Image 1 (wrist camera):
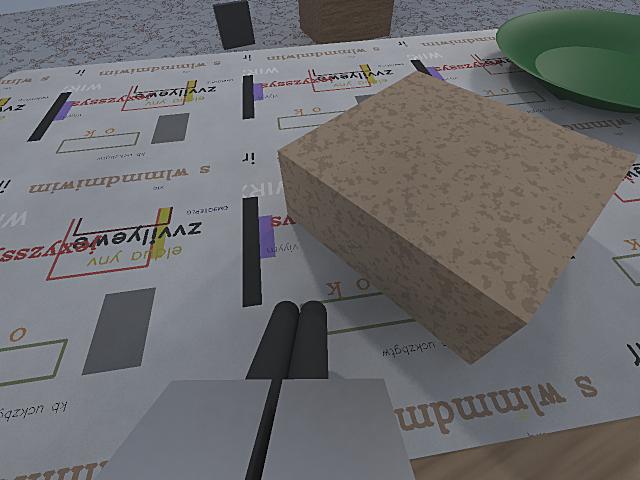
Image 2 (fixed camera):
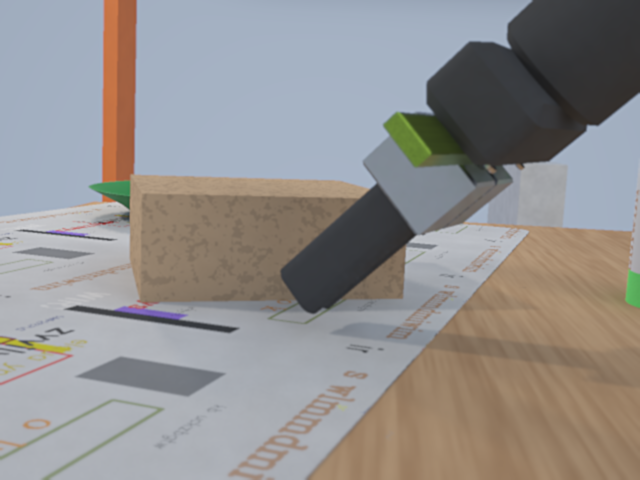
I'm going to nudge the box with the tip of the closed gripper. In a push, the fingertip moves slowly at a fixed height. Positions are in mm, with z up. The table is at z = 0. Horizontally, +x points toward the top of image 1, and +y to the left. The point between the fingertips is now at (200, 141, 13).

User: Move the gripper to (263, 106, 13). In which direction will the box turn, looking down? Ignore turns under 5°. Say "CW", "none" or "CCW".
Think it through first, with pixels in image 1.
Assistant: The push goes from (300, 325) to (372, 204).
In image 1, it goes mostly up.
The center of mass is at (438, 189). Projected to the push's height, it's at (433, 202).
The push's line passes left of the center of mass.
Pushing up, left of the center of mass, turns it clockwise.
Answer: CW

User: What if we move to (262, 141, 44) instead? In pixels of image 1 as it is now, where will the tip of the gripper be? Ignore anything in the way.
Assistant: (300, 159)

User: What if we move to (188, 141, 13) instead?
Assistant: (299, 356)

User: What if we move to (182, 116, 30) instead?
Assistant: (374, 356)

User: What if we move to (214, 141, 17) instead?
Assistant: (301, 287)
